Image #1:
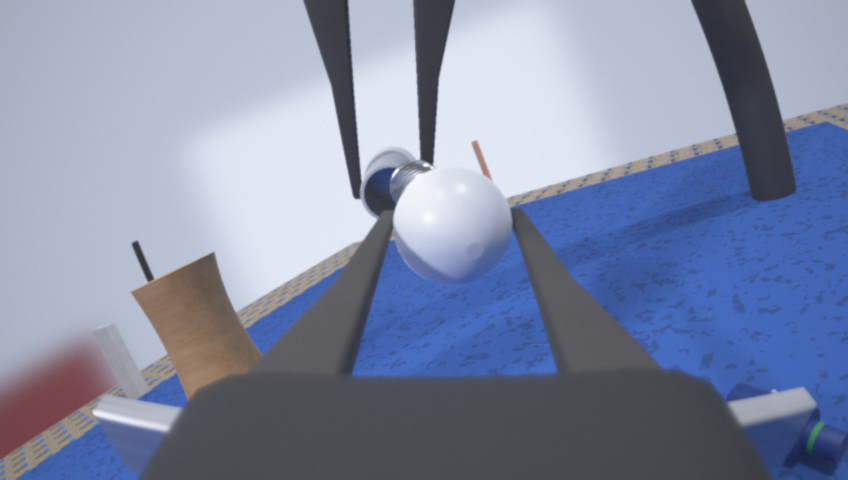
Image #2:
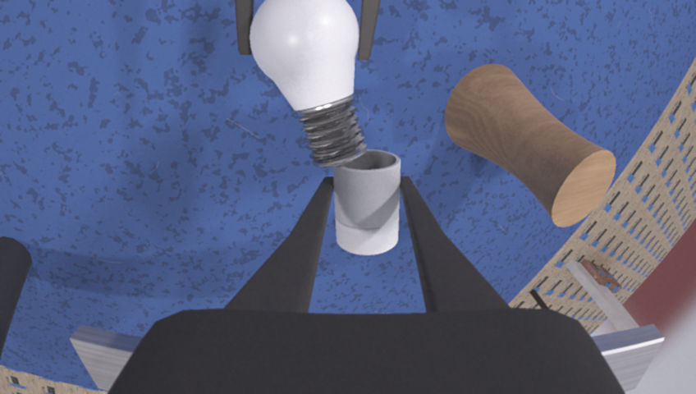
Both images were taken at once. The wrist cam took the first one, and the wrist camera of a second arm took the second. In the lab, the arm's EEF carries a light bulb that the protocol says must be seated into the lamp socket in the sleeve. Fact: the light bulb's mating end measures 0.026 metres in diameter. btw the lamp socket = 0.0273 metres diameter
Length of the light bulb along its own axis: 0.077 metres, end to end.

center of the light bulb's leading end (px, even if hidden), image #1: (414, 184)
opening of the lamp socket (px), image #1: (391, 193)
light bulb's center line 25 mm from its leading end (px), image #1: (429, 200)
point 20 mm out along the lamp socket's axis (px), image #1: (390, 207)
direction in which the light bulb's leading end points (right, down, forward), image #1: [-0.28, -0.40, 0.87]
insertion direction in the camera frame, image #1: [-0.05, -0.40, 0.91]
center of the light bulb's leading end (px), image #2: (339, 157)
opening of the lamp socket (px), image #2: (366, 159)
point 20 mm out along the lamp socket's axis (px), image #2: (366, 116)
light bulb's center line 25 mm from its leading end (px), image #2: (324, 102)
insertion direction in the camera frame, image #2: [0.03, 0.91, 0.42]
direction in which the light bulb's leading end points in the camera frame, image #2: [0.26, 0.89, 0.37]
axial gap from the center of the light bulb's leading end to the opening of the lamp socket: 2.9 mm
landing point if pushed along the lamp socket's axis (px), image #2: (340, 163)
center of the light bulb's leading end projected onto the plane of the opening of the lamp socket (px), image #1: (414, 182)
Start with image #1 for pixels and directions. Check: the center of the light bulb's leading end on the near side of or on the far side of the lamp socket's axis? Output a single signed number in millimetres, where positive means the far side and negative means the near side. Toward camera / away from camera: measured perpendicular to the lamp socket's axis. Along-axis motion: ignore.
-5.6
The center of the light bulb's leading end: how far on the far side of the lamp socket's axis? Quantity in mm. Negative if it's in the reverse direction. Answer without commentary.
-5.6
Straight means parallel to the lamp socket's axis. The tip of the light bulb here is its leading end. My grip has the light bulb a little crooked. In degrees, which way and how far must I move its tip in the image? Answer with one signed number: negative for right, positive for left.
-13.7°
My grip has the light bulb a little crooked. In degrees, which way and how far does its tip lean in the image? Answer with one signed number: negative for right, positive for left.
13.7°
